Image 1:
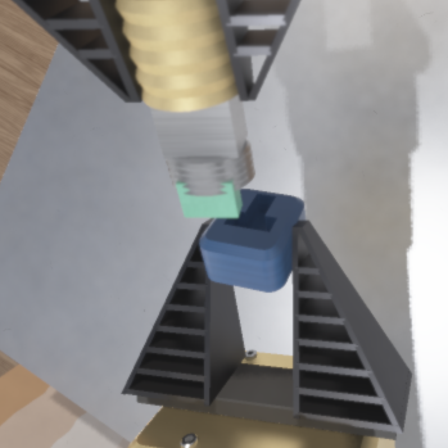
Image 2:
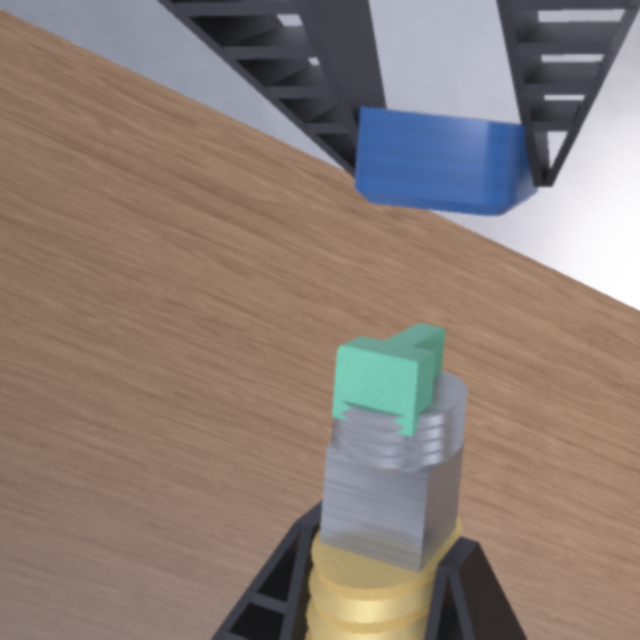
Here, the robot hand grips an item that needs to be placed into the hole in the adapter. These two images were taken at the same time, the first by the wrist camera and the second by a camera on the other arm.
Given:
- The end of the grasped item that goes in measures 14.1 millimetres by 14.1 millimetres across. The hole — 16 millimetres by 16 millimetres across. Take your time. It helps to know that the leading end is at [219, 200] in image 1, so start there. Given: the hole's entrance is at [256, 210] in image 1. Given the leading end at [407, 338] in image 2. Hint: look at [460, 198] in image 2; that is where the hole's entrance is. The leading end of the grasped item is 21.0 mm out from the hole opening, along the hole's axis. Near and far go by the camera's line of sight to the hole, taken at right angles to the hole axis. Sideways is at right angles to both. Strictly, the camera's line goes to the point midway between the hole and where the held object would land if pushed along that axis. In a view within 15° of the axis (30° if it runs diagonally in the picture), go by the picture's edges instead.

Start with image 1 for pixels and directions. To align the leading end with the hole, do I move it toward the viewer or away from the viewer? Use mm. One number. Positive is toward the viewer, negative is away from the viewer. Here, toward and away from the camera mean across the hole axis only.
-16

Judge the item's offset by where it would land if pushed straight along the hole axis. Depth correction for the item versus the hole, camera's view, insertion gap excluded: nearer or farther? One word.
farther

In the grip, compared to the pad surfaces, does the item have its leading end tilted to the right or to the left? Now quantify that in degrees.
0°

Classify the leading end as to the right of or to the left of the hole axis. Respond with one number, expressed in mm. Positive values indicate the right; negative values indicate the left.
-10

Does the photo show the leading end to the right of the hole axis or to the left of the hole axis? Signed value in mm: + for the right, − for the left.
-10

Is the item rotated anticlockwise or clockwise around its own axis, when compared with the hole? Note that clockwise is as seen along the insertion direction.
anticlockwise
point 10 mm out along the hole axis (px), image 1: [252, 187]
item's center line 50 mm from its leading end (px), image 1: [181, 25]
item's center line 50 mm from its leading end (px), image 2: [382, 621]
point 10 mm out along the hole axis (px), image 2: [455, 248]
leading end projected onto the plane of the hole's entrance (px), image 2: [418, 212]
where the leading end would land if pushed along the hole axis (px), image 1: [231, 254]

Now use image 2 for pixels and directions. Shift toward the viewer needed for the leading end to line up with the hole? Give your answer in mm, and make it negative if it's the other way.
-18

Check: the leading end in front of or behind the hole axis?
in front
